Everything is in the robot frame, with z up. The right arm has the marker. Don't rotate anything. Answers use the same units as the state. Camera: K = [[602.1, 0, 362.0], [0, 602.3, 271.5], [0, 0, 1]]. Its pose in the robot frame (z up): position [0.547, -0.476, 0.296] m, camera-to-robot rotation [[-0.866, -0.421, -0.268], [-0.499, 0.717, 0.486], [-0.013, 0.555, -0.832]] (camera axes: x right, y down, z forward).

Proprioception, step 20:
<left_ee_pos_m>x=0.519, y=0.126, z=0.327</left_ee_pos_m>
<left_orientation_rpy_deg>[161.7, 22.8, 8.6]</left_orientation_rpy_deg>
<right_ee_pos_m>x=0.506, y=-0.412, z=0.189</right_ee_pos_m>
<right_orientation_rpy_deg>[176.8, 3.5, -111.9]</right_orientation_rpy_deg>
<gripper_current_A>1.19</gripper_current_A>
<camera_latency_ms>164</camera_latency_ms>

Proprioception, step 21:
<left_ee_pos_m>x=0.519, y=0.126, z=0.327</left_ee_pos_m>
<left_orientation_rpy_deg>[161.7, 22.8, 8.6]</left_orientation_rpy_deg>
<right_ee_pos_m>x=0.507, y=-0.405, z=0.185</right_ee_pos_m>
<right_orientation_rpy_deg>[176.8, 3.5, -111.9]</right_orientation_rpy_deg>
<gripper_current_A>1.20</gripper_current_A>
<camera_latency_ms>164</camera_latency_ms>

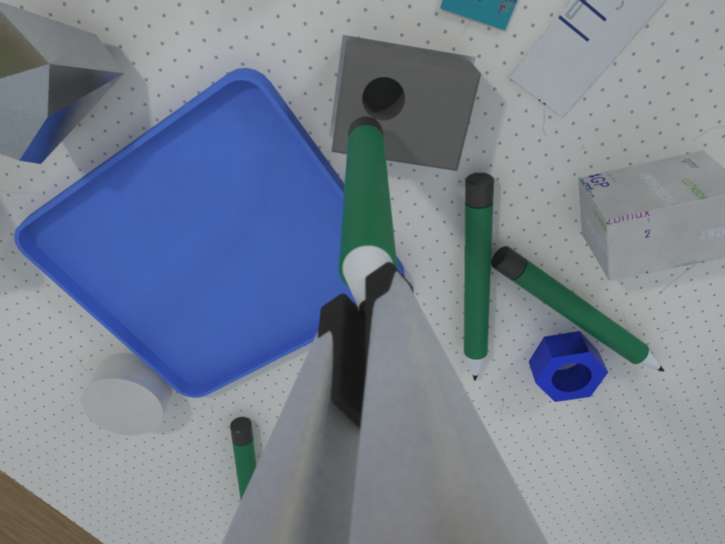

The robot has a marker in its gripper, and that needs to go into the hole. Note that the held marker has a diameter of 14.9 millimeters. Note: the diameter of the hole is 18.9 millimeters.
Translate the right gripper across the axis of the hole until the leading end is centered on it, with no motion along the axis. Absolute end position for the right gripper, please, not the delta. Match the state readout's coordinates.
x=0.506, y=-0.418, z=0.184
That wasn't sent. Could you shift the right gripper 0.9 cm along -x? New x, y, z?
x=0.498, y=-0.405, z=0.185
